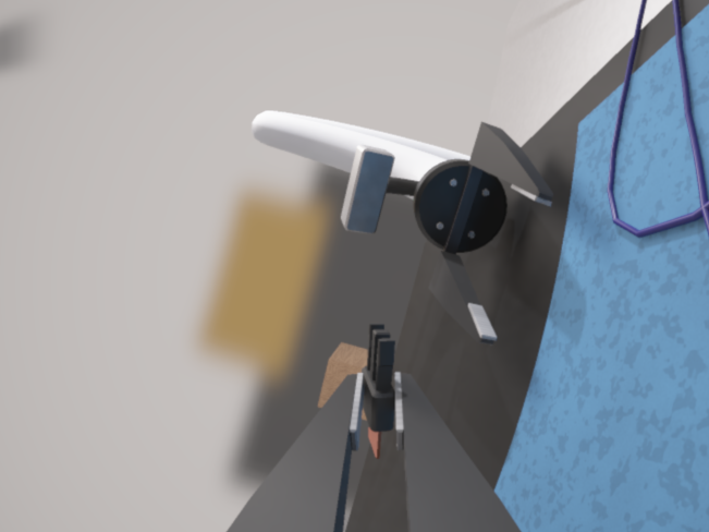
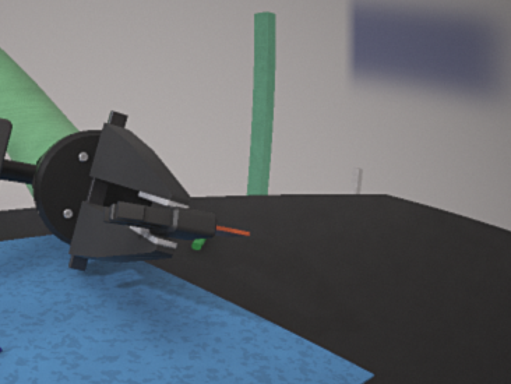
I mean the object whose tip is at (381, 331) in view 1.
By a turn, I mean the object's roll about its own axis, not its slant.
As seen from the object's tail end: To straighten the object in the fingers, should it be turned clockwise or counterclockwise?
counterclockwise
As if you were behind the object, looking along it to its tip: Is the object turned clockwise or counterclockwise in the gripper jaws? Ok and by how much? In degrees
14° clockwise
